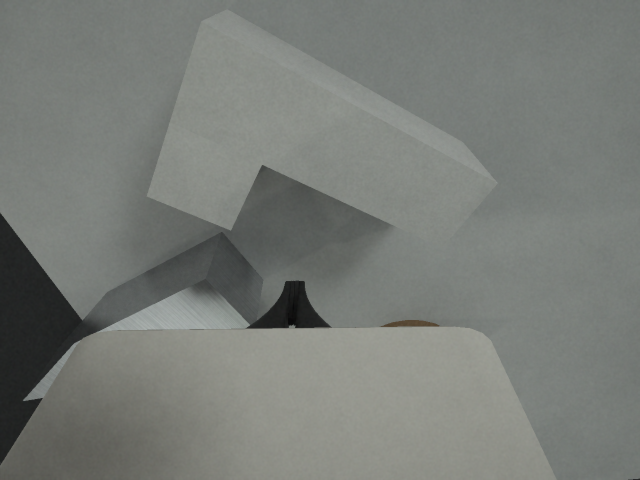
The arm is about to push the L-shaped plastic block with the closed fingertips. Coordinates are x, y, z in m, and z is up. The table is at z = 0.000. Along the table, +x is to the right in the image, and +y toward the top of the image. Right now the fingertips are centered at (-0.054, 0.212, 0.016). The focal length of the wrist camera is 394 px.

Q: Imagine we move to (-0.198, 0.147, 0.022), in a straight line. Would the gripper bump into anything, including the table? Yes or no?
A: Yes

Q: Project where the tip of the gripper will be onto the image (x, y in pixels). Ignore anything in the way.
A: (15, 390)

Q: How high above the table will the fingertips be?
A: 0.022 m

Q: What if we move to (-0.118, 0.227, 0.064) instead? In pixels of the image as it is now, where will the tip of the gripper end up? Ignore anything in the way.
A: (78, 351)
